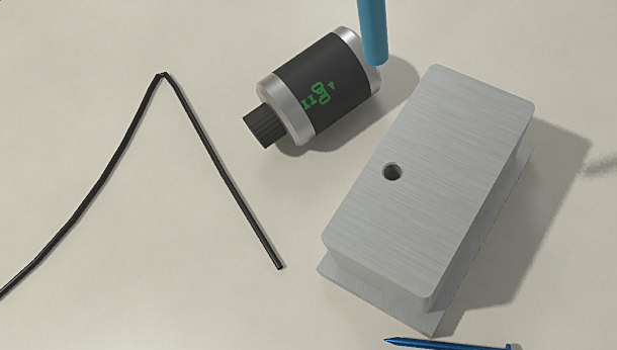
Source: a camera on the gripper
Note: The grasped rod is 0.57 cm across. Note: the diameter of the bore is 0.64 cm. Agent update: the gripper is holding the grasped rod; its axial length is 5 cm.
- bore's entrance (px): (392, 171)

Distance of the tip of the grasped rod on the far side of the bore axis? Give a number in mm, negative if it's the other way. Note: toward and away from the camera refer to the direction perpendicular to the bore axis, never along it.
-0.1
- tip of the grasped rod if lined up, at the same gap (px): (380, 55)
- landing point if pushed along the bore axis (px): (390, 172)

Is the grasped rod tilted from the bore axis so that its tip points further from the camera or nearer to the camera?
nearer

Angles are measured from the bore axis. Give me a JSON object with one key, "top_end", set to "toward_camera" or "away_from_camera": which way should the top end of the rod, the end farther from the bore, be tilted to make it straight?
{"top_end": "toward_camera"}
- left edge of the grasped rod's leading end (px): (364, 57)
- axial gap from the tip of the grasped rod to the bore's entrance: 57.8 mm
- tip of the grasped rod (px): (376, 56)

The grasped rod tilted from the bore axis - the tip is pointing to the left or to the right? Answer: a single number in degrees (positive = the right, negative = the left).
-1

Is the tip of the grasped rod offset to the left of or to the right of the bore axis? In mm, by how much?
0.9 mm left
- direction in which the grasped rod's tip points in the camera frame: [0.10, 0.37, 0.93]
